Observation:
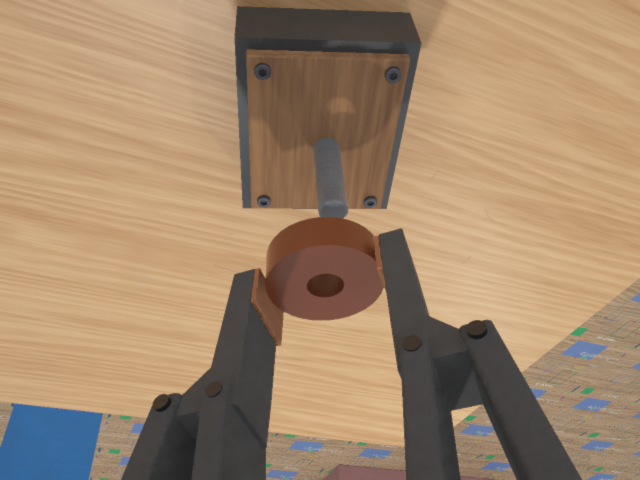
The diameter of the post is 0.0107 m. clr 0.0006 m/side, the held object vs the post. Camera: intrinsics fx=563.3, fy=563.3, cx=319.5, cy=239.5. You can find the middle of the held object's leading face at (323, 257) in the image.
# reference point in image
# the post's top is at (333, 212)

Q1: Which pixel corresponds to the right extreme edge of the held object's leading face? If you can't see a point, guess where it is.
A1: (380, 251)

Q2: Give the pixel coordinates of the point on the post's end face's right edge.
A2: (346, 211)

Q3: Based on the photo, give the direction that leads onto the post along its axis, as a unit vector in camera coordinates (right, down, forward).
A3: [-0.06, -0.73, 0.68]

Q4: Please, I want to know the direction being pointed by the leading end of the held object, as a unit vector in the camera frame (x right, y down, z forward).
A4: [-0.05, -0.72, 0.69]

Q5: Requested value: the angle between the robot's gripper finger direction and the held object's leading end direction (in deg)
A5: 10°

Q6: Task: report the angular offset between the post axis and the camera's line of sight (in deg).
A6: 45°

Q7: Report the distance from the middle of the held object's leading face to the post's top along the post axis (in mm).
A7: 20 mm

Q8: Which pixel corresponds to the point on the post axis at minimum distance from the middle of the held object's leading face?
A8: (338, 254)

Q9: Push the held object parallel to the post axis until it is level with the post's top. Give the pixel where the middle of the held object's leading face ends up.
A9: (319, 215)

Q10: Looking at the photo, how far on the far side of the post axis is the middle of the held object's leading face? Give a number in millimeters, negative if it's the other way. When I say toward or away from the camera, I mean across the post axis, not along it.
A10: 1
